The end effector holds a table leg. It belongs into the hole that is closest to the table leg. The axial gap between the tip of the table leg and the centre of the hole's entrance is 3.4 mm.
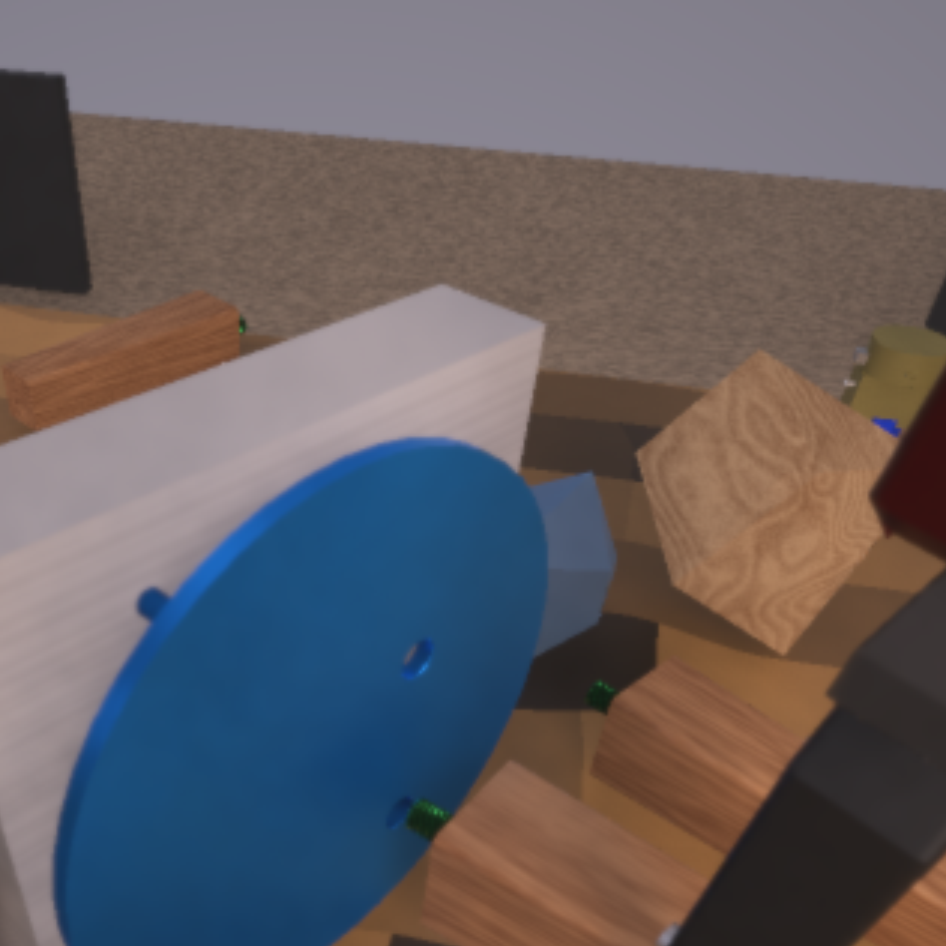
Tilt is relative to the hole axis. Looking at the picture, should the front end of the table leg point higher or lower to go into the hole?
higher

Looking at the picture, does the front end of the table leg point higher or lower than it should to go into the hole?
lower

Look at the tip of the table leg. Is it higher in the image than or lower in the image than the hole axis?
higher

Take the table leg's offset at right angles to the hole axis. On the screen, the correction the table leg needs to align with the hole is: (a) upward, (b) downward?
(b) downward

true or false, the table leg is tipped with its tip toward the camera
true

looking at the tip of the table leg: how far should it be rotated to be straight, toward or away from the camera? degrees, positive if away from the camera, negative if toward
+4°
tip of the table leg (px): [414, 812]
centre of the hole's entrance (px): [399, 812]
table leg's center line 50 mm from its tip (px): [617, 932]
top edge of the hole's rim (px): [410, 797]
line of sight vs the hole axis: 65°
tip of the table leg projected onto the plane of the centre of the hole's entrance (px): [403, 804]
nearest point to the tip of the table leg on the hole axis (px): [410, 821]
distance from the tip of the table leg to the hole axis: 2.3 mm
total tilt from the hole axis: 7°
